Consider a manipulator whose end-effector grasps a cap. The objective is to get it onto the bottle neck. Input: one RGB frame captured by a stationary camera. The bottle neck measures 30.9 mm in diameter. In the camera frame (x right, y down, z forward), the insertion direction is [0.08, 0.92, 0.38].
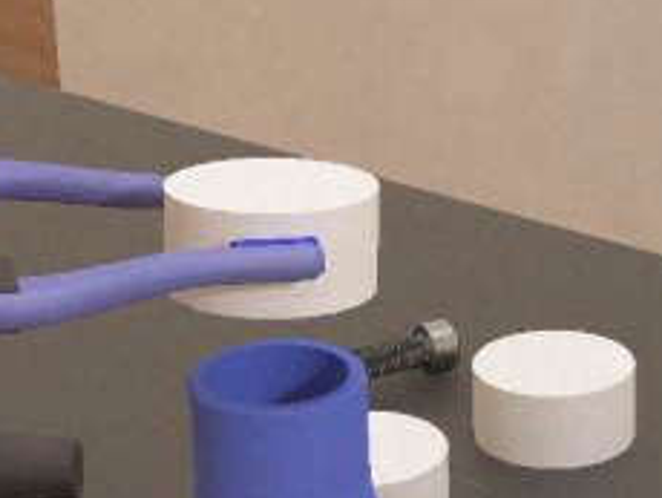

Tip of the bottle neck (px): [276, 373]
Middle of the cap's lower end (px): [270, 287]
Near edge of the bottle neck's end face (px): [278, 410]
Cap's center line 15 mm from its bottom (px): [270, 201]
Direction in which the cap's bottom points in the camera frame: [0.01, 0.95, 0.31]
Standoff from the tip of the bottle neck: 17.8 mm
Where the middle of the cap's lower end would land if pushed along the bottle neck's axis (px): [276, 383]
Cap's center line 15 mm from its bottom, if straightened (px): [265, 203]
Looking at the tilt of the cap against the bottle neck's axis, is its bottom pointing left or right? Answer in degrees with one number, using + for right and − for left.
-3.5
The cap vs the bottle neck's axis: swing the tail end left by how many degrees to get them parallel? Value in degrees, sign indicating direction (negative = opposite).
3.5
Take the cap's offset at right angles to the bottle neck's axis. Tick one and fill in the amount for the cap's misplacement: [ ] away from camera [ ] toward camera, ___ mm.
Toward camera, 3.9 mm
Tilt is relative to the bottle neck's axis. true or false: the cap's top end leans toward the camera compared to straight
false
